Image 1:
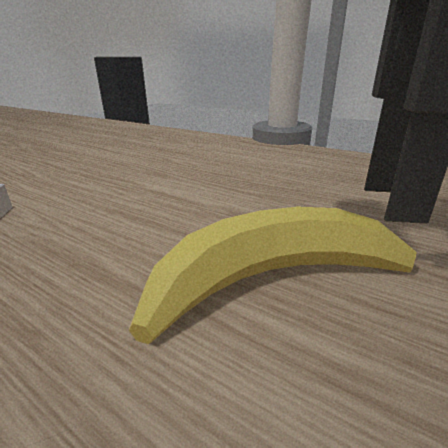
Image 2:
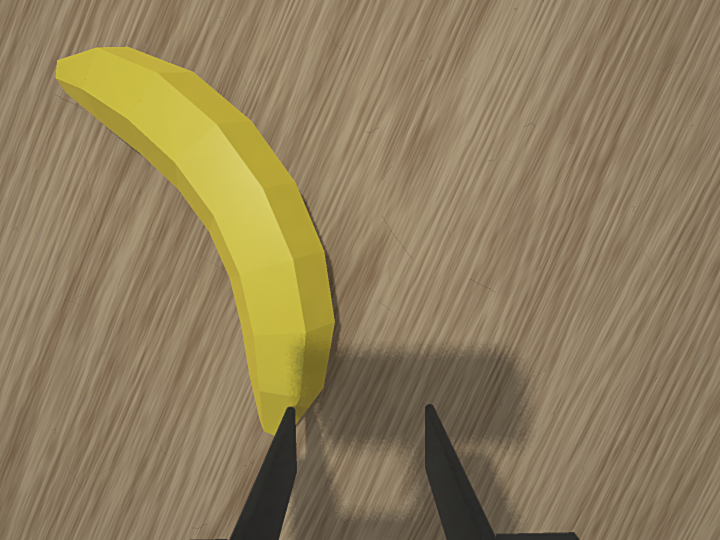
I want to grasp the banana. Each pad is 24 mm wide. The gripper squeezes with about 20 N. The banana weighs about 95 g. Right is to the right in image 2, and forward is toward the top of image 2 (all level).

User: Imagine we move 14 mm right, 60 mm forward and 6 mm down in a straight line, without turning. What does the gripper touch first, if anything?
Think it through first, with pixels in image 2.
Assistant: Path of the gripper's tip: [360, 438] to [401, 259]
Height above the table: 25 mm to 19 mm
After 7 mm, a finger hits the banana at [295, 386].
Answer: The banana
